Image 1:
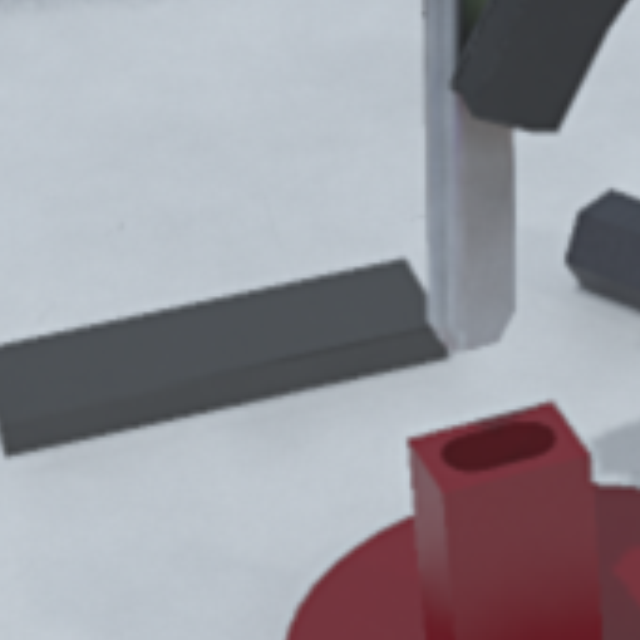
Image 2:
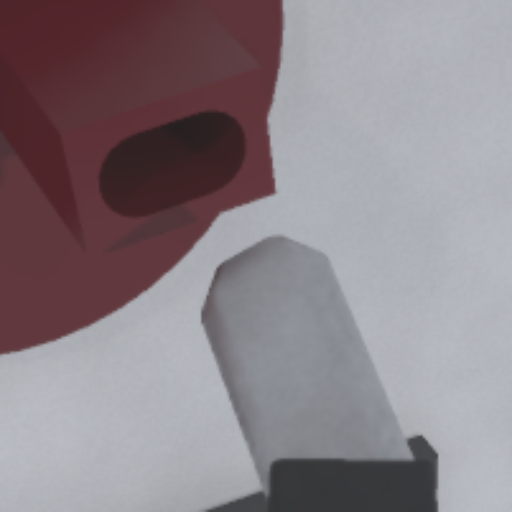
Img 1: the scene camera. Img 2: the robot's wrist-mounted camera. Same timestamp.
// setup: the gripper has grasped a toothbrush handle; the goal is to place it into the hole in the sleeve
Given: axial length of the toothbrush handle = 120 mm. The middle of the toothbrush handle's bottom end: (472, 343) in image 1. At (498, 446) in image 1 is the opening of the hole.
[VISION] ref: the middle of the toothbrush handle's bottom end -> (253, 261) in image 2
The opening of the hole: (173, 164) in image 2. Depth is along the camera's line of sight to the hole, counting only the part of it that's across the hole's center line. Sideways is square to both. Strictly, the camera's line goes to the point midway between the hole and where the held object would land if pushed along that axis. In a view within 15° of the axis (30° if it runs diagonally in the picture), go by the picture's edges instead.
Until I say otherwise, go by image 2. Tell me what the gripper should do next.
Tilt the toothbrush handle's rear end 14° right and 9° towards the camera, pivoting on its leading end. Roll it 23° clockwise, as seen from its rear end. Shift the toothbrush handle 3 mm towards the camera. Then slide it straight in.
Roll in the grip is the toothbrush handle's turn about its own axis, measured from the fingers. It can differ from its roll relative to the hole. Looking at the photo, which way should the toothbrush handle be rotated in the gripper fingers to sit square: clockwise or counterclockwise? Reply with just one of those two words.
clockwise
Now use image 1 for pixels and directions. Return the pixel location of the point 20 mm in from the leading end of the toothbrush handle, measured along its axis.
(470, 196)
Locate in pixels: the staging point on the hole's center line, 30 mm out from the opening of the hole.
(484, 254)
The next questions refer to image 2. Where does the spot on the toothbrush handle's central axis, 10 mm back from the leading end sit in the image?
(284, 340)
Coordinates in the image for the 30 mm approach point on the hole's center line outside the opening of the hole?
(304, 325)
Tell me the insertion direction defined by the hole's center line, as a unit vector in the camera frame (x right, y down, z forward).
[-0.43, -0.65, 0.62]
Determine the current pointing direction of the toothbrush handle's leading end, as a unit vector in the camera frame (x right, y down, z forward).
[-0.30, -0.84, 0.44]
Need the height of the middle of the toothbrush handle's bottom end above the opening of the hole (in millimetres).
15 mm
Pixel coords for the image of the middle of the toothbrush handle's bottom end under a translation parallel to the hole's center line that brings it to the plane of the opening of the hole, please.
(192, 186)
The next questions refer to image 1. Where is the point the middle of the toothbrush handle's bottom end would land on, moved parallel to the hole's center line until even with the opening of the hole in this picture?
(480, 437)
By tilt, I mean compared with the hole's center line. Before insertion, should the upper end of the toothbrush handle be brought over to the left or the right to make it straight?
left
